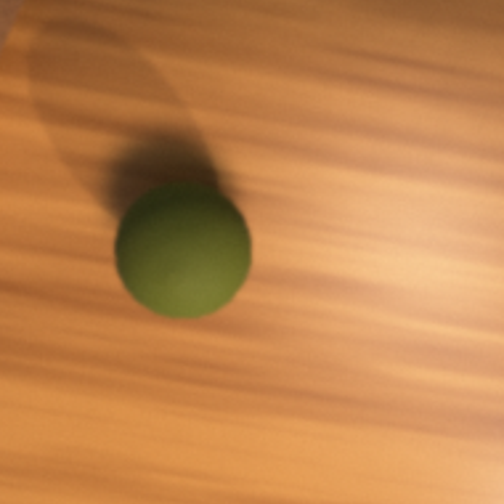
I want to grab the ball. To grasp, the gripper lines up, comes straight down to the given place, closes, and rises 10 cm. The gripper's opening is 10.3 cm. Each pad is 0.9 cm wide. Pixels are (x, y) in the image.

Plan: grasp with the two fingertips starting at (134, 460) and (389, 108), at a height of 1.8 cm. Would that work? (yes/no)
no
